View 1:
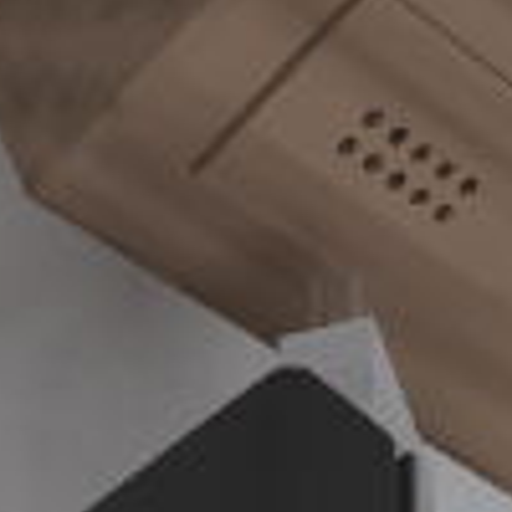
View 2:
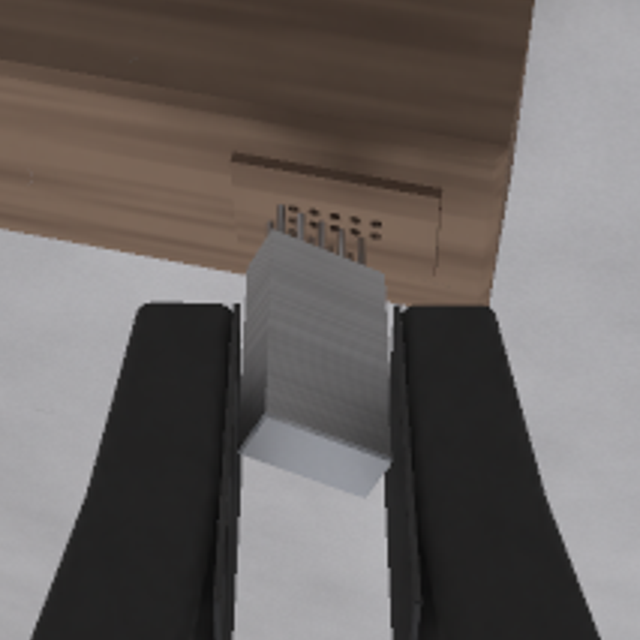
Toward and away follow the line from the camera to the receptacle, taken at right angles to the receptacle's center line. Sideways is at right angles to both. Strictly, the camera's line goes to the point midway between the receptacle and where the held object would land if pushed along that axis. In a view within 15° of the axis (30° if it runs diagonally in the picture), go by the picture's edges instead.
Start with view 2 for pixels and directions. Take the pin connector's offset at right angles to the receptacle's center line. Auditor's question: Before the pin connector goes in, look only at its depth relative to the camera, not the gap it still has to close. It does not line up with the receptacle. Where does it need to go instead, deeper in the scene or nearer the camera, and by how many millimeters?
Deeper in the scene, 9.5 mm
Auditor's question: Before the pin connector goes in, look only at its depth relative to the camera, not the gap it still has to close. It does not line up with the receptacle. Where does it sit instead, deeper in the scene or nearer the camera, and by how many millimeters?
Nearer the camera, 9.5 mm
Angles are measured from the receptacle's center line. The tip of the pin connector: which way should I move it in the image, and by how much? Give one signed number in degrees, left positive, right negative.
-10°
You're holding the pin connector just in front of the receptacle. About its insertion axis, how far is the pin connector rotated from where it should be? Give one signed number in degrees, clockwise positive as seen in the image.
+27°
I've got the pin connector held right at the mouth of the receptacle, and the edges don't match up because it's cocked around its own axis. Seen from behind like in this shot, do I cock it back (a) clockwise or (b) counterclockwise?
b
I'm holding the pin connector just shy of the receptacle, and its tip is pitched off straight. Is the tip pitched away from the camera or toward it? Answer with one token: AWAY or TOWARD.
AWAY
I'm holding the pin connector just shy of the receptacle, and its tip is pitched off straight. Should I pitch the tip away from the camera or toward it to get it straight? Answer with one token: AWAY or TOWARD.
TOWARD
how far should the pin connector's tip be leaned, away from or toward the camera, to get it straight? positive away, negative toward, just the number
-18°
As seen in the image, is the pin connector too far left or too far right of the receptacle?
Too far left
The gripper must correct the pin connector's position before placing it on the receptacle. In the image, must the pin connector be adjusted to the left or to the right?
To the right
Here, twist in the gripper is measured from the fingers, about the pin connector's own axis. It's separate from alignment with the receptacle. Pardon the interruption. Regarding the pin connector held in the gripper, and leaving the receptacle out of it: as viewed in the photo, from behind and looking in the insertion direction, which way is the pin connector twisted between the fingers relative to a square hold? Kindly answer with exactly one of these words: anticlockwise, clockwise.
clockwise
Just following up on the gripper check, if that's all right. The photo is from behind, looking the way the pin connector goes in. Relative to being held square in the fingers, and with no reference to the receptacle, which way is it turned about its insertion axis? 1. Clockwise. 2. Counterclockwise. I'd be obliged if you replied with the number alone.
1
